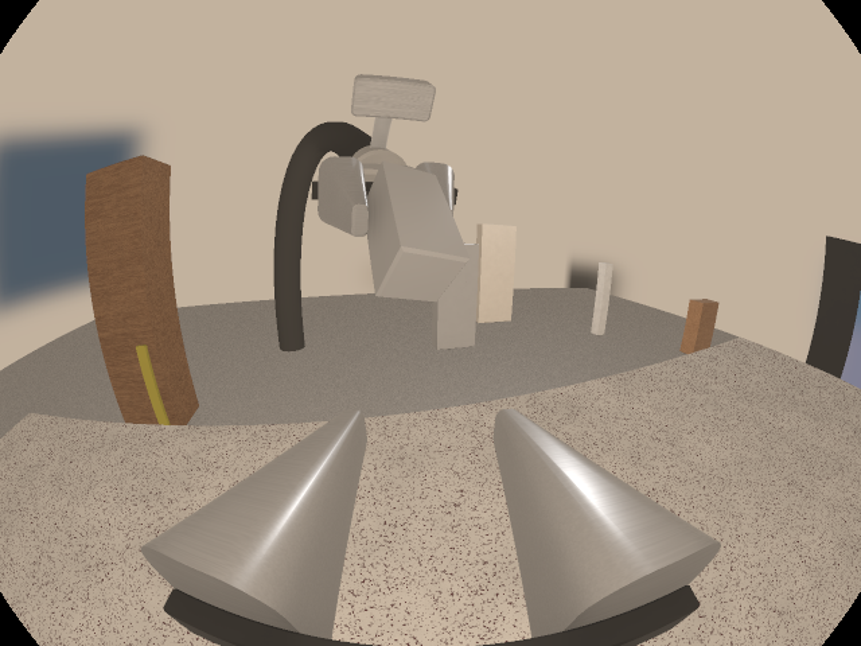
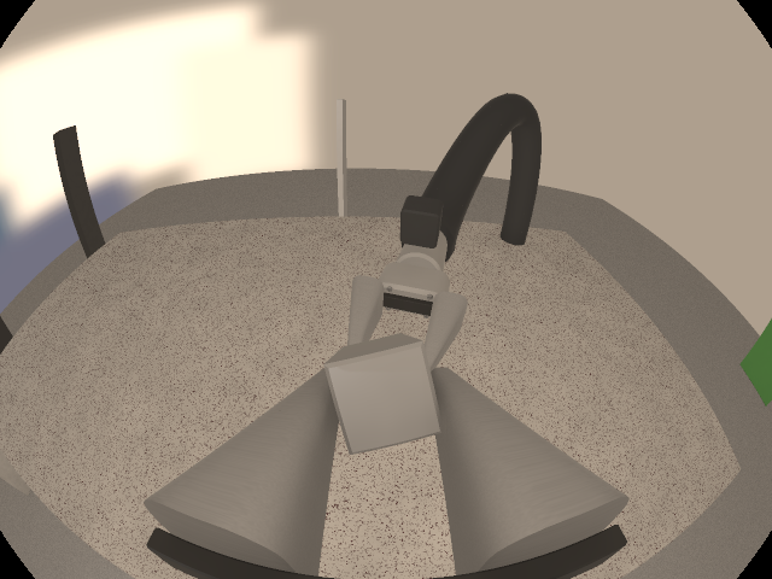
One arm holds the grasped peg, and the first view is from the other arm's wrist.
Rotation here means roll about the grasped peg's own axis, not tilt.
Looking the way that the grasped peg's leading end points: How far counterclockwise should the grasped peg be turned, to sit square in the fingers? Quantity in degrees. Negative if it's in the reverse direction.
-13
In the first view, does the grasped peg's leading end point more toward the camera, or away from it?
toward
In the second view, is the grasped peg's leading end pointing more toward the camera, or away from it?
away
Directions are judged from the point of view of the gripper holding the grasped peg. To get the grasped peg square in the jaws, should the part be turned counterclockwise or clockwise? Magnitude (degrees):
clockwise, 13°
